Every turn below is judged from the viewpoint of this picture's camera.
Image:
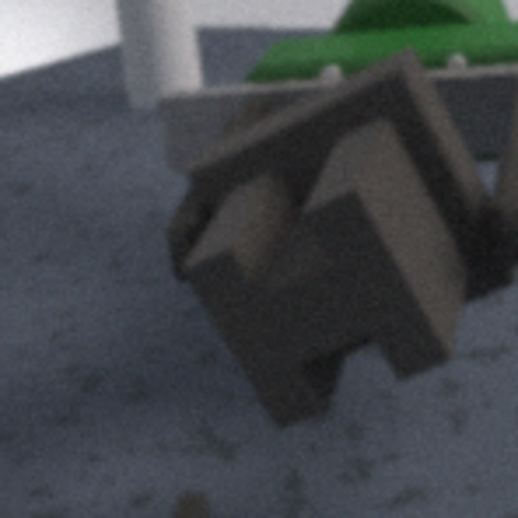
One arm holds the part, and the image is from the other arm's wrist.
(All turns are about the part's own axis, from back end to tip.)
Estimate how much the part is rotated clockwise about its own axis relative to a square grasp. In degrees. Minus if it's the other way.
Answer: -22
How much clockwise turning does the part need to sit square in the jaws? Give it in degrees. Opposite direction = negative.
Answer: +22
